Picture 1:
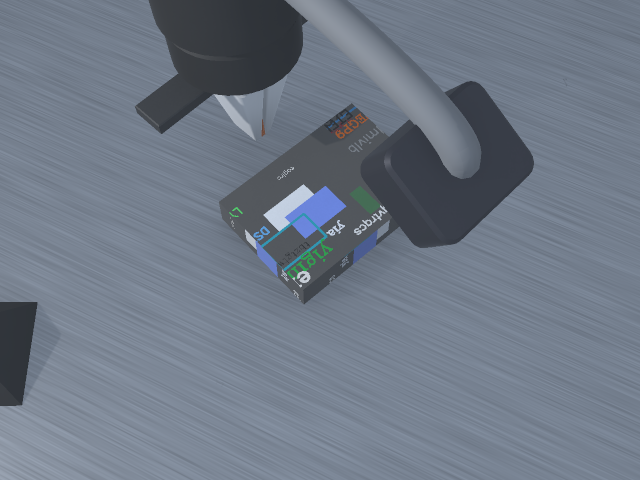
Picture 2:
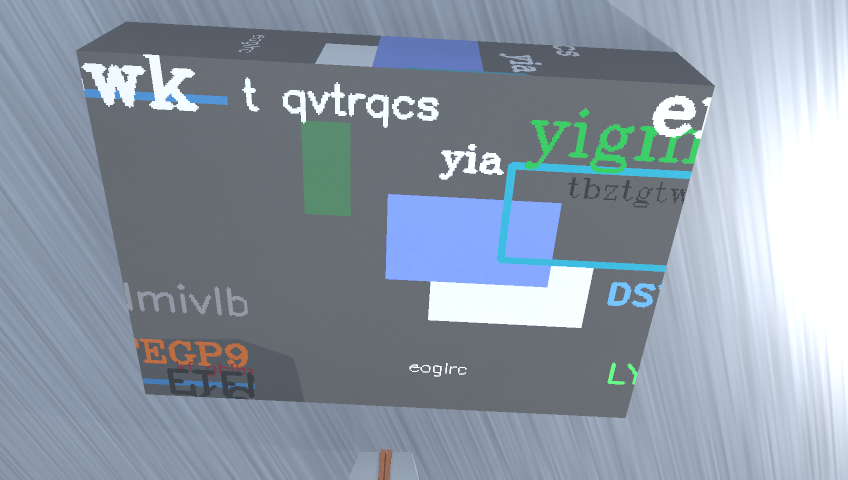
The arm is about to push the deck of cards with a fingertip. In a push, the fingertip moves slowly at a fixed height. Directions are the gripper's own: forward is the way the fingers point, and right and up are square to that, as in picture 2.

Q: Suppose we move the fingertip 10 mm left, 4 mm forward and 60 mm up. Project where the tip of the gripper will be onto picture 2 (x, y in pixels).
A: (315, 214)

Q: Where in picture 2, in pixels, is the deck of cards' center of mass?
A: (394, 234)

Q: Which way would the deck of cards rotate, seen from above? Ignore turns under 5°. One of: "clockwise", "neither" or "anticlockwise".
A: clockwise

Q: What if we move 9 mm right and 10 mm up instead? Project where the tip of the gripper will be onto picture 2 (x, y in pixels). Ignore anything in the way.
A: (432, 441)

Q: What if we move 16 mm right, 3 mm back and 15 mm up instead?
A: (466, 437)
